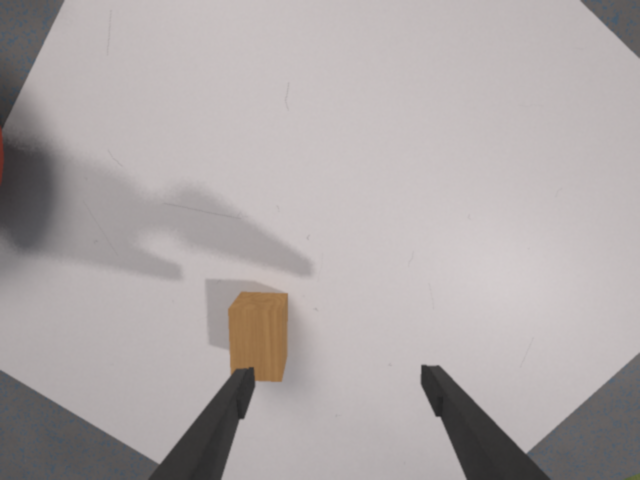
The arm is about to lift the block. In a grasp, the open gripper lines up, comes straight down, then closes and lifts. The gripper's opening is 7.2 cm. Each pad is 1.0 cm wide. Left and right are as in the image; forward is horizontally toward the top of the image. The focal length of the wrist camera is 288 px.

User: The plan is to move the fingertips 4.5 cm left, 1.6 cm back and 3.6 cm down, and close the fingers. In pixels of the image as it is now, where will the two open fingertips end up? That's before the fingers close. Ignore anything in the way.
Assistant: (193, 357) and (318, 355)

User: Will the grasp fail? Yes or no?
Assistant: Yes
